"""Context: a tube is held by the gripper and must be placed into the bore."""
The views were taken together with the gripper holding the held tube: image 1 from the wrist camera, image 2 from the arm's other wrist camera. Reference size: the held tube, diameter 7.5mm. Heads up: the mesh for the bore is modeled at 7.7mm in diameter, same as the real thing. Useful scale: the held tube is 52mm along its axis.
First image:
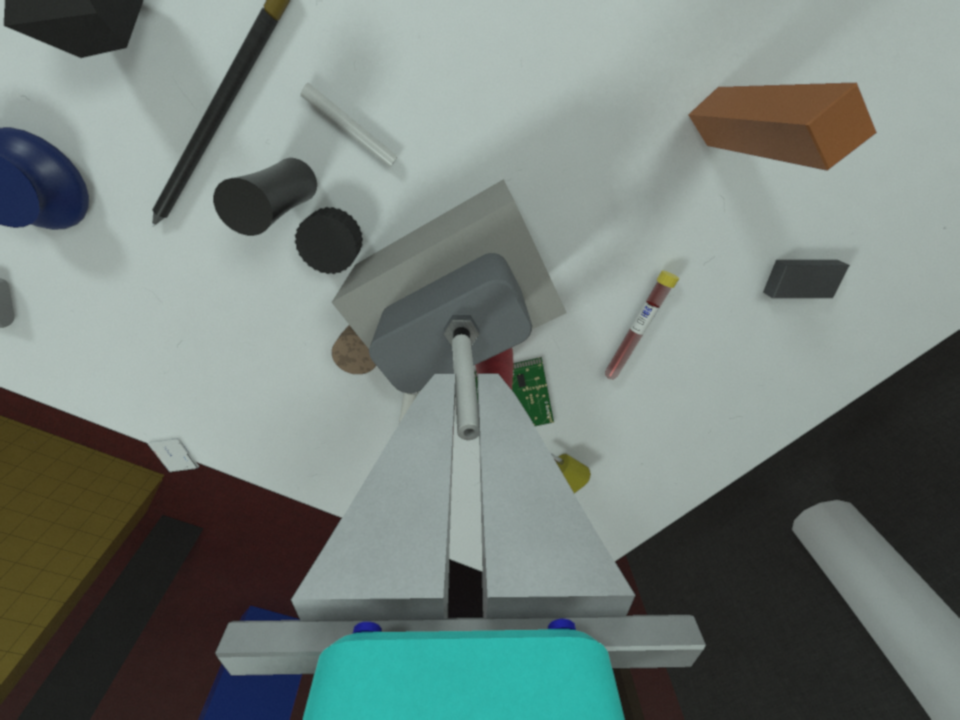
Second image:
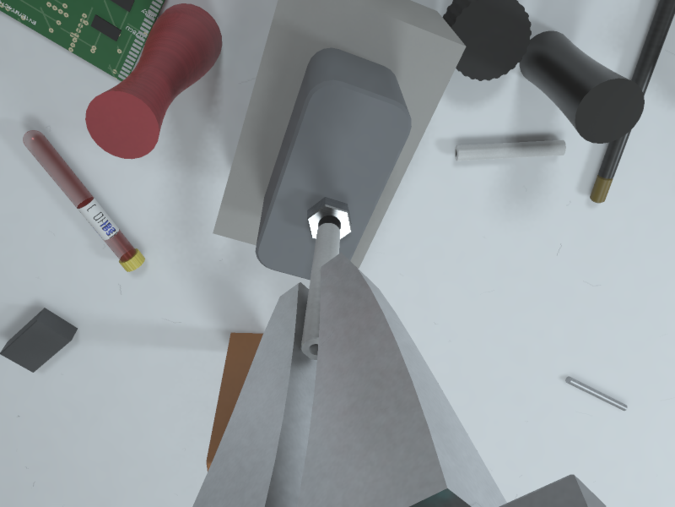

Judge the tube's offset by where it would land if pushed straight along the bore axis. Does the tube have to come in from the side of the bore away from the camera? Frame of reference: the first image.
Yes

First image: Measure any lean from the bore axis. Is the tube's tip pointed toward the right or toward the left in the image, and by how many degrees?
Toward the left, 3°

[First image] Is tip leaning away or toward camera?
toward

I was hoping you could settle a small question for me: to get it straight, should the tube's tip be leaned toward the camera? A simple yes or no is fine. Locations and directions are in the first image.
No
